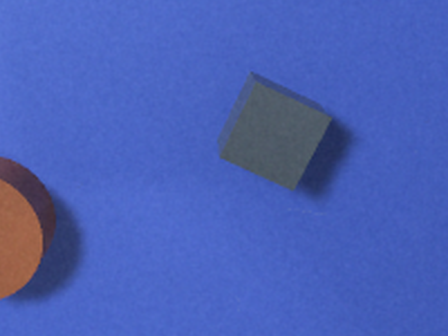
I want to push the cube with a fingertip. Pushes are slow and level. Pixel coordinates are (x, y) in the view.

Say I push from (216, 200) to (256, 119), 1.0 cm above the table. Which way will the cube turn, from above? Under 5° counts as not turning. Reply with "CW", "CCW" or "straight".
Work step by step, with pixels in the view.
In the view, it goes mostly up.
The center of mass is at (271, 129). Projected to the push's height, it's at (269, 125).
The push's line passes left of the center of mass.
Pushing up, left of the center of mass, turns it clockwise.
Answer: CW
